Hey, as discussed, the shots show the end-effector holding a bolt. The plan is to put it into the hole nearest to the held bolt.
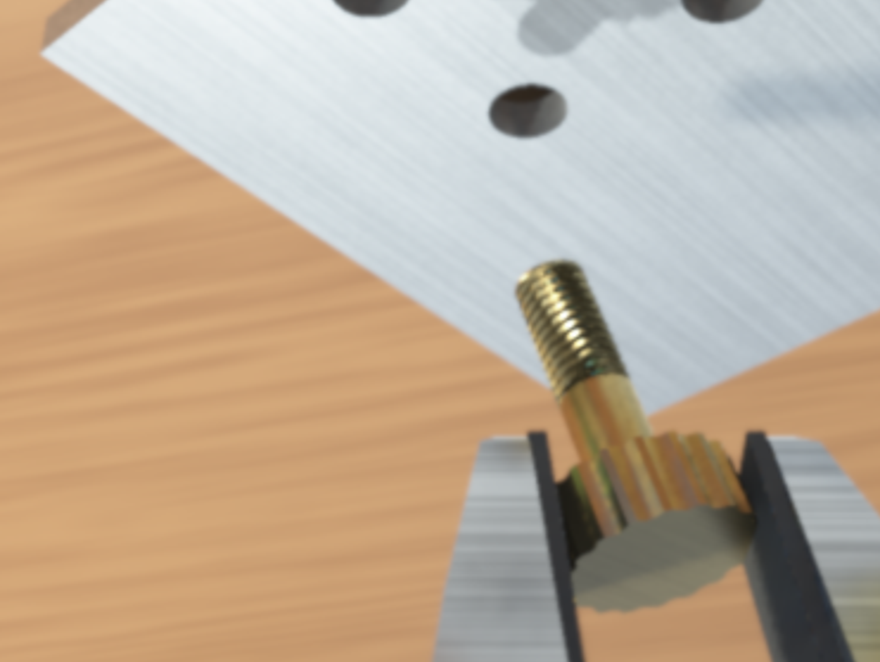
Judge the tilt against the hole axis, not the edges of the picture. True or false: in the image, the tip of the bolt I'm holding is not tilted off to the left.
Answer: False
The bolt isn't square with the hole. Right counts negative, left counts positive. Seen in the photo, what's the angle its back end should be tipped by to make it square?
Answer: 13.0°
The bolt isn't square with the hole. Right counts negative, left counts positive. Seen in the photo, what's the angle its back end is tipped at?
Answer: -13.0°
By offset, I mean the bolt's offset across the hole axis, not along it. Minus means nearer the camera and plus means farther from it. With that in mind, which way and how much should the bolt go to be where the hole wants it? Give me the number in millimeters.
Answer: +1.2 mm
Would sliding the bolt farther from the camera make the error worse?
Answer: No
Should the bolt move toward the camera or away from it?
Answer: away
